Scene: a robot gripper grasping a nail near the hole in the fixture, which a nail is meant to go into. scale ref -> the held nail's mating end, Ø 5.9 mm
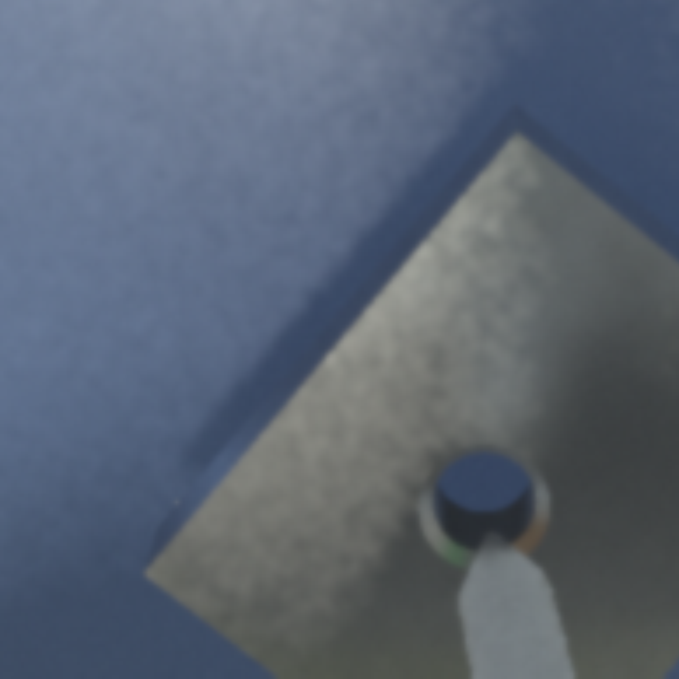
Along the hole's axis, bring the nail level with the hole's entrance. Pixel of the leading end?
(491, 516)
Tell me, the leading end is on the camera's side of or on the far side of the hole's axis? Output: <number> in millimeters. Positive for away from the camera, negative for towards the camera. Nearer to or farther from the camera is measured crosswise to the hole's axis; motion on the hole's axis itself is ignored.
1
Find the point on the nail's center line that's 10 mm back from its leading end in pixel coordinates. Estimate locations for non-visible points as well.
(507, 610)
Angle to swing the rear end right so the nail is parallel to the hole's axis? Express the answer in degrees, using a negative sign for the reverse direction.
-5.2
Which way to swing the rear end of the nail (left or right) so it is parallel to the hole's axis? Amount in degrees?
5.2 deg left
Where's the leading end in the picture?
(491, 538)
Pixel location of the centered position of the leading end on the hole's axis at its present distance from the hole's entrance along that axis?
(484, 529)
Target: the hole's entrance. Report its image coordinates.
(484, 508)
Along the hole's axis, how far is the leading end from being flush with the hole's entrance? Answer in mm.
3 mm
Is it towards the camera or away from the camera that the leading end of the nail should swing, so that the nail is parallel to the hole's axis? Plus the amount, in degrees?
0.6 deg away
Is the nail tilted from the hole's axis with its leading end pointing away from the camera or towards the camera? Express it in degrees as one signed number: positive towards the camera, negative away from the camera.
0.6
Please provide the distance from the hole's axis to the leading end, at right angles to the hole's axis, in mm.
1
